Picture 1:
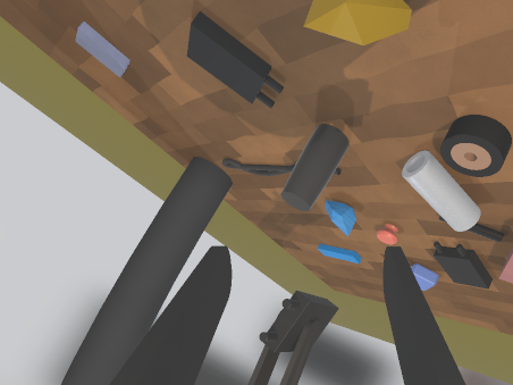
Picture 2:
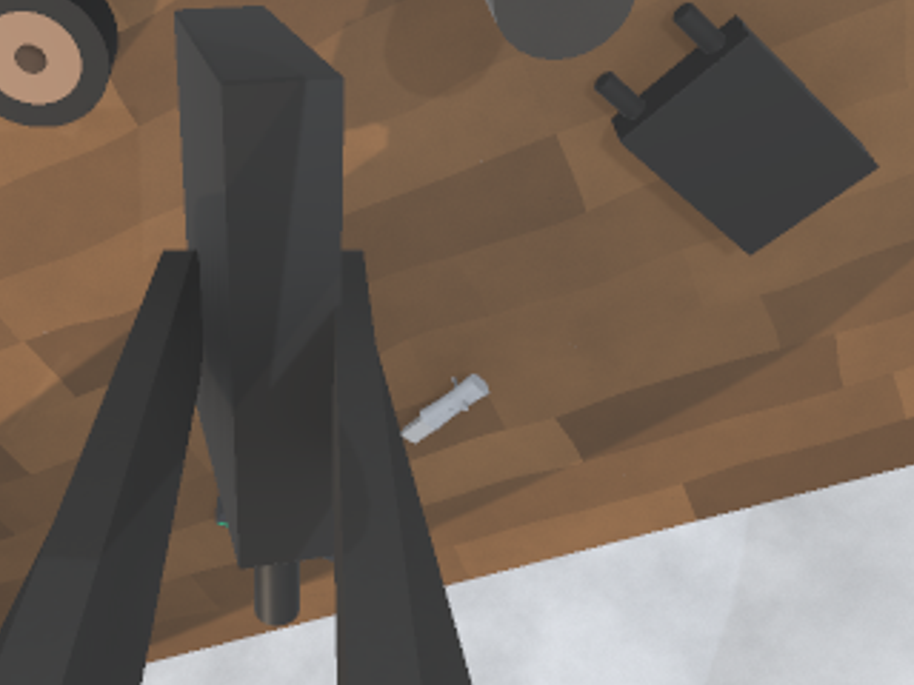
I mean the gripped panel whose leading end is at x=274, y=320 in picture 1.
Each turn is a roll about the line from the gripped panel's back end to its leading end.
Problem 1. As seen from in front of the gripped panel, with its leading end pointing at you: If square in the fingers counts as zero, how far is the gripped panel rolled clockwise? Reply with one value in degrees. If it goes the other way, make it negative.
14
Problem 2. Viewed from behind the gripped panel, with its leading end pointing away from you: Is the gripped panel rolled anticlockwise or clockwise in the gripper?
Anticlockwise
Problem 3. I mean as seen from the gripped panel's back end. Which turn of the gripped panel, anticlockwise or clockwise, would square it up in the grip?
Clockwise
